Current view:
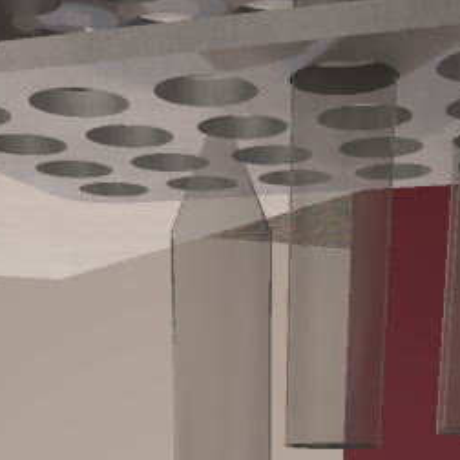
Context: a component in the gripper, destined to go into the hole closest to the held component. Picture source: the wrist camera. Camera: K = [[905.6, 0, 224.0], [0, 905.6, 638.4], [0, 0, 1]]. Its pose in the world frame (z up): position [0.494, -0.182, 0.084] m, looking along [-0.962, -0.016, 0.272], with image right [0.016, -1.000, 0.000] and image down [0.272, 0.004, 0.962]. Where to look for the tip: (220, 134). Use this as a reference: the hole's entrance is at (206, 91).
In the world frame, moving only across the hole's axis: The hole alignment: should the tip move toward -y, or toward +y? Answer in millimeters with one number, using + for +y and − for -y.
2.0

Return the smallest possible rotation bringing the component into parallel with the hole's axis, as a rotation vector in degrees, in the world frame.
[0, -4, 0]

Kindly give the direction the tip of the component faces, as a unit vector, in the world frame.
[-0.07, 0.01, -1.00]
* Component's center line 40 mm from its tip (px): (222, 418)

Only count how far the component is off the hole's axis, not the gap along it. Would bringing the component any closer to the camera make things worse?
Yes

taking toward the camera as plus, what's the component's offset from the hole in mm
+6.8 mm

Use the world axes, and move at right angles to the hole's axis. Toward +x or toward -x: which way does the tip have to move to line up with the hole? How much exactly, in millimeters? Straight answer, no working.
-x, 6.8 mm
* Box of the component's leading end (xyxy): [207, 130, 232, 138]

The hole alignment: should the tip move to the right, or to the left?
Left

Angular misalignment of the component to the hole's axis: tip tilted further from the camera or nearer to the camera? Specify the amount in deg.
Further, 4 degrees

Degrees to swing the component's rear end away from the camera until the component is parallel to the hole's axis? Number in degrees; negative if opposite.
4
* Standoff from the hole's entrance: 7.4 mm
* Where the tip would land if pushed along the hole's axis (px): (220, 76)
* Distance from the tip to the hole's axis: 7.1 mm
